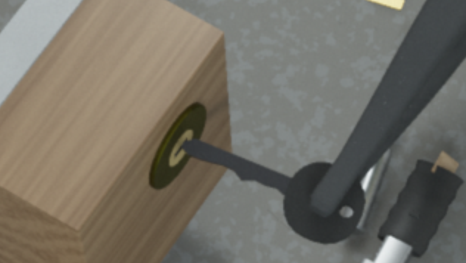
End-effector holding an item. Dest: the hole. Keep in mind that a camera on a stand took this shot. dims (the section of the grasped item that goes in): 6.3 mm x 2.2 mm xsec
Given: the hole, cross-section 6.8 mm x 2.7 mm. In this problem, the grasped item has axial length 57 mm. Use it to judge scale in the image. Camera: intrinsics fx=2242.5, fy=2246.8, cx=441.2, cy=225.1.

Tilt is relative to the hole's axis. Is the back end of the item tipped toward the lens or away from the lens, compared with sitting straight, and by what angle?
Away from the lens, 8.7°
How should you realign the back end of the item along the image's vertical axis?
Tilt it down
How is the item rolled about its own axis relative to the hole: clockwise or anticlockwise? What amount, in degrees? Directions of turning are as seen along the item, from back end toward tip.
Unclear from this view: somewhere between 11.0 deg clockwise and 22.0 deg anticlockwise. I'd look again from closer, or from another side.
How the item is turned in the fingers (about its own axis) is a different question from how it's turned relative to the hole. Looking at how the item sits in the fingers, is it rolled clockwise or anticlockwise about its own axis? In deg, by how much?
Can't tell exactly from this view: somewhere between 3.0 deg clockwise and 29.0 deg anticlockwise. A closer look or another angle would help.
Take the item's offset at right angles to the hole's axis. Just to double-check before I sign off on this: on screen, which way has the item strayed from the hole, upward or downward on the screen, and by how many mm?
Upward, 0.9 mm
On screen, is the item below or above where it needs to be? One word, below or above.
above
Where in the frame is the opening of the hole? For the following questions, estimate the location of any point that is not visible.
(180, 147)
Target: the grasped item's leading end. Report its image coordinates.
(182, 145)
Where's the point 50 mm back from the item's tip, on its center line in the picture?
(339, 209)
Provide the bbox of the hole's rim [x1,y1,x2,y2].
[174, 137, 187, 158]
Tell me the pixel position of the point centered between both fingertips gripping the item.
(315, 217)
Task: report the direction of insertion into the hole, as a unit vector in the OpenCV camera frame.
[-0.86, -0.48, 0.17]
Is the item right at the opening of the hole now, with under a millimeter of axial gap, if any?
Yes
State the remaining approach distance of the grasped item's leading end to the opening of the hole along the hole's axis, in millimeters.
0.4 mm
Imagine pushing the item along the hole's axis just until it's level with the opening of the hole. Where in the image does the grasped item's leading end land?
(181, 144)
